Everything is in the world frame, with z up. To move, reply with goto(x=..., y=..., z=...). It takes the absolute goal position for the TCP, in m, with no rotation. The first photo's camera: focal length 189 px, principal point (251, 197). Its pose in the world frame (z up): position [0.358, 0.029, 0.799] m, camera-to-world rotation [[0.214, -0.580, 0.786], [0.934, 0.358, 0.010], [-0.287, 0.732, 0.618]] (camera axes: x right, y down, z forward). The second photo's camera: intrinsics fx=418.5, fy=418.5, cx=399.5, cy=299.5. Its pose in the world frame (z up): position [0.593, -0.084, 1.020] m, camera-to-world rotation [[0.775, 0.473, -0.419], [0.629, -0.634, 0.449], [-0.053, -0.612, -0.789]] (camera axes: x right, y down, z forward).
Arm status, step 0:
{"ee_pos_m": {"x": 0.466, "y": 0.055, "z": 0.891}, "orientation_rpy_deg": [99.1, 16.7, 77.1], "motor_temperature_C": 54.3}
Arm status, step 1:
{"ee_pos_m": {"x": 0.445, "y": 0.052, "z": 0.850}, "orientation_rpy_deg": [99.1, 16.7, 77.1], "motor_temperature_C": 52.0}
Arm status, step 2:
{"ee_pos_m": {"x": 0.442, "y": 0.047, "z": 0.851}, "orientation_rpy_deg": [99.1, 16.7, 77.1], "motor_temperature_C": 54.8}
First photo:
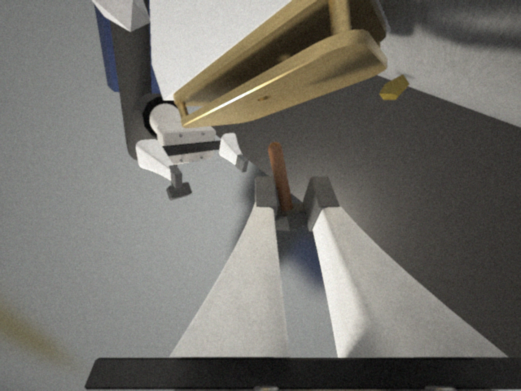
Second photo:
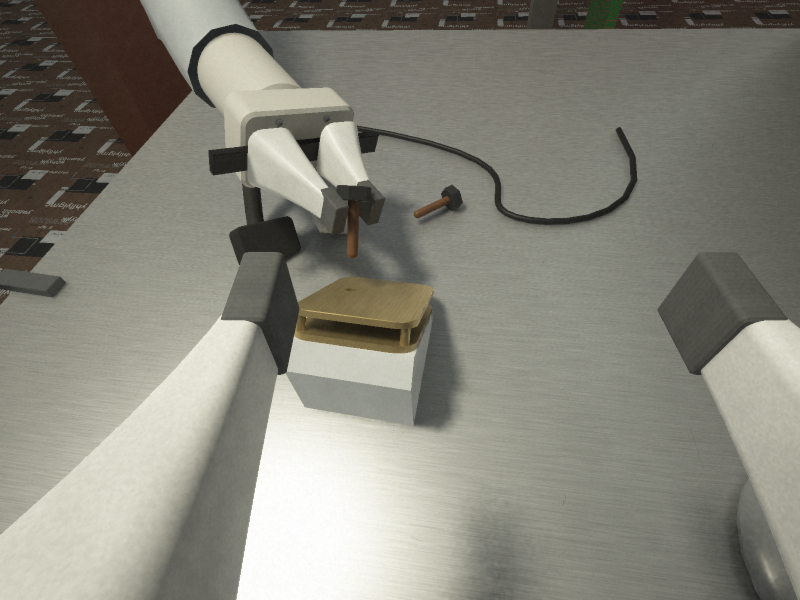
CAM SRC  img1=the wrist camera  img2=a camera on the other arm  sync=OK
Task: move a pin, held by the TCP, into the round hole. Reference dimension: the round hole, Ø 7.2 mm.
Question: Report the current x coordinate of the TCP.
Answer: 0.442
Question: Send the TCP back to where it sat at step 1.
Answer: goto(x=0.445, y=0.052, z=0.850)
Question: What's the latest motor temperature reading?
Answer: 54.8 C
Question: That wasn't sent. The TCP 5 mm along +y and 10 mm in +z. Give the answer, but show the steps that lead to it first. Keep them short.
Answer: Now at {"x": 0.442, "y": 0.047, "z": 0.851}
Move by {"x": 0.000, "y": 0.005, "z": 0.010}
x: 0.442 + 0.000 = 0.442
y: 0.047 + 0.005 = 0.052
z: 0.851 + 0.010 = 0.861
=> goto(x=0.442, y=0.052, z=0.861)
